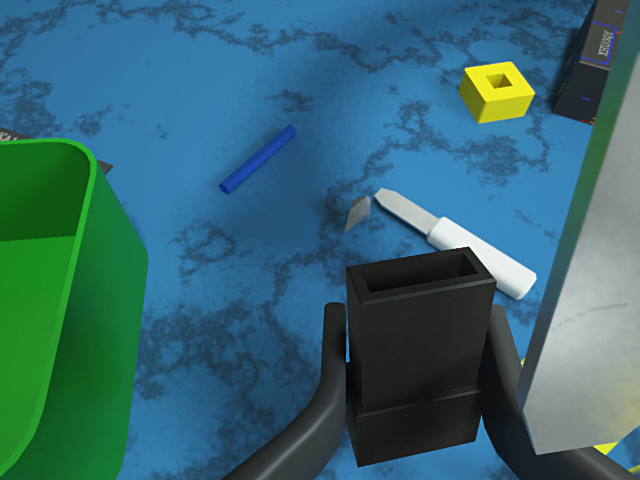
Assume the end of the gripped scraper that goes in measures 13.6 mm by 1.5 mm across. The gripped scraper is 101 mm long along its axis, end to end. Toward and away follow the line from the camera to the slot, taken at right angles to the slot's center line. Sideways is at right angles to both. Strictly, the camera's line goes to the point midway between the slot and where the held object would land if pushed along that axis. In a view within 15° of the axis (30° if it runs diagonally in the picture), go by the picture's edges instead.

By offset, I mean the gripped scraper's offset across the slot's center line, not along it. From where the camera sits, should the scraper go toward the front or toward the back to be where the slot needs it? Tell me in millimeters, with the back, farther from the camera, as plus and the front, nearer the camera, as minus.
+28.0 mm
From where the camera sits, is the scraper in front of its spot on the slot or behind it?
in front
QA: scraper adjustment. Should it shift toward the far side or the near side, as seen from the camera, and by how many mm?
Far side, 28.0 mm
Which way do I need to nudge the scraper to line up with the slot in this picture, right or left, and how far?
Left, 19.9 mm
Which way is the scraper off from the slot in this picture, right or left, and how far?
Right, 19.9 mm
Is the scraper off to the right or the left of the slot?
It's off to the right.
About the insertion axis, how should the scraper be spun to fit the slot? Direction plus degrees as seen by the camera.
CCW 4°
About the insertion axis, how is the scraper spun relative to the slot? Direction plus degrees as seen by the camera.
CW 4°
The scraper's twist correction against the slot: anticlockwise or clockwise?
The twist correction is anticlockwise.
